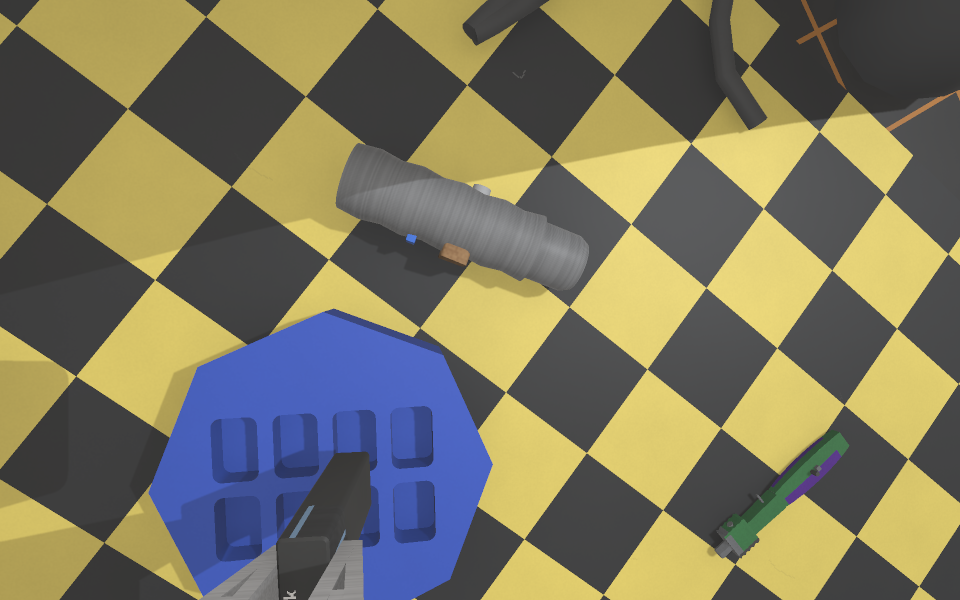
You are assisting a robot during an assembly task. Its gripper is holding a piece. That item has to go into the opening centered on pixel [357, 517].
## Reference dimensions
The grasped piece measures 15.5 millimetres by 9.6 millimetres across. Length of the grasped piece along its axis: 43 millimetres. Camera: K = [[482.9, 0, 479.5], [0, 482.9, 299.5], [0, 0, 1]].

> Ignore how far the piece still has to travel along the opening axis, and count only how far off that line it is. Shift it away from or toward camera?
Away
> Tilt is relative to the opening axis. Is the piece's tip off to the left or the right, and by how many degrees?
The right, 5°
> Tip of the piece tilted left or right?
Right
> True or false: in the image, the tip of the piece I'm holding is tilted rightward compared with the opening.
True
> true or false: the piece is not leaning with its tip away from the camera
true
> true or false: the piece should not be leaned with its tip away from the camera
false
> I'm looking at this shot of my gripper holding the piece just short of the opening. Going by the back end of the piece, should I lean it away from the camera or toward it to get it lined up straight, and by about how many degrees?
Toward the camera, 3°
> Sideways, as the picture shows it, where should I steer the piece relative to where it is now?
Further right
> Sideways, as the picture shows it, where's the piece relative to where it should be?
Too far left
